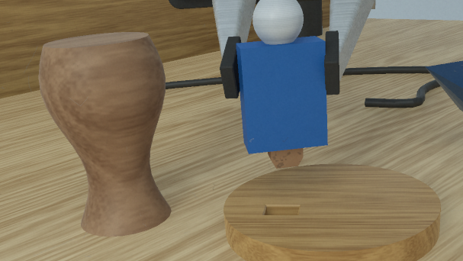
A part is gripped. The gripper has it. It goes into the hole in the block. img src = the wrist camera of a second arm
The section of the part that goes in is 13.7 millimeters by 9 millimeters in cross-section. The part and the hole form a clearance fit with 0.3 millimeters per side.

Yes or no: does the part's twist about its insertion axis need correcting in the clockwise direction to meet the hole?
Yes
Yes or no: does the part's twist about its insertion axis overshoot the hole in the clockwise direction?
No
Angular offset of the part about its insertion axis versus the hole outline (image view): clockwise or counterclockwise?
counterclockwise
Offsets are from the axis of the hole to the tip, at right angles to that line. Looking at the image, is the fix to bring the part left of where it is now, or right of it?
The fix is to bring it left.
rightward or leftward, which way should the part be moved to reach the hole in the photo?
leftward
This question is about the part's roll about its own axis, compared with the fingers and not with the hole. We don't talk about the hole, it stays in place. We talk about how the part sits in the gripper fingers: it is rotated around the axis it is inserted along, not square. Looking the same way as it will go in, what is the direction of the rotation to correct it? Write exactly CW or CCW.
CW
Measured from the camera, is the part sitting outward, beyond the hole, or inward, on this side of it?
Outward
